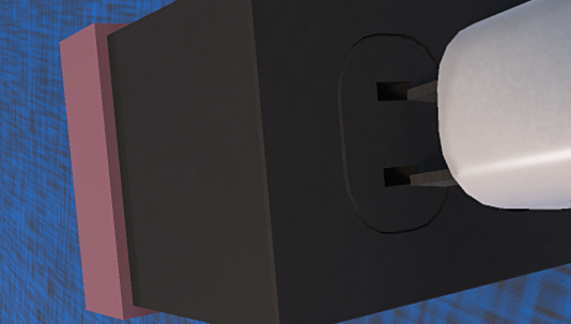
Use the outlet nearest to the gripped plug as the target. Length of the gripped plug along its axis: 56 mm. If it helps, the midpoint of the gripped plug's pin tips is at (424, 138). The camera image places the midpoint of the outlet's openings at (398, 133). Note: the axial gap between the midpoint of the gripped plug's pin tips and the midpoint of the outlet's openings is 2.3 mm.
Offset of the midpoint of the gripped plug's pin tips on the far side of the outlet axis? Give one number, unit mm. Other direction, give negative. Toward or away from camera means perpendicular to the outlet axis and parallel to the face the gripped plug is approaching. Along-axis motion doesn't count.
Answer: 2.7
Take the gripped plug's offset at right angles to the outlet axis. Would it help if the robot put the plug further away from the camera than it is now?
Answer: No
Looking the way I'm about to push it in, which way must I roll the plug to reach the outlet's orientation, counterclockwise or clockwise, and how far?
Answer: Counterclockwise, 7.3°.
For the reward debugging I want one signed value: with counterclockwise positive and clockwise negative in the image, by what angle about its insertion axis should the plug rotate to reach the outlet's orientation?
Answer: 7.3°
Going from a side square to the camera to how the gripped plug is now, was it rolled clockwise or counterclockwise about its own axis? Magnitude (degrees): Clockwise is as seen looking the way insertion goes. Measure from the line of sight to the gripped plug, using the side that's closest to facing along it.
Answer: clockwise, 13.1°
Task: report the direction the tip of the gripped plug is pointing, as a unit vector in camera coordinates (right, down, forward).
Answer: [-0.32, 0.07, 0.95]
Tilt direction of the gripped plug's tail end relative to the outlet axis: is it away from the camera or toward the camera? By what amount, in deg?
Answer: toward, 9.7°
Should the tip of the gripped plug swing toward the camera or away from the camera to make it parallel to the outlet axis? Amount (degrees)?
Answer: toward, 9.7°
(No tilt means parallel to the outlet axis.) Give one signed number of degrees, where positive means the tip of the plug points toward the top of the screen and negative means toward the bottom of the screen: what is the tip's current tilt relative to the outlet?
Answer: -4.7
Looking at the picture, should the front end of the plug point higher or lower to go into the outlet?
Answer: higher
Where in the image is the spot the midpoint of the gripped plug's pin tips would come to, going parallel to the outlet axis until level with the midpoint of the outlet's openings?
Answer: (411, 140)
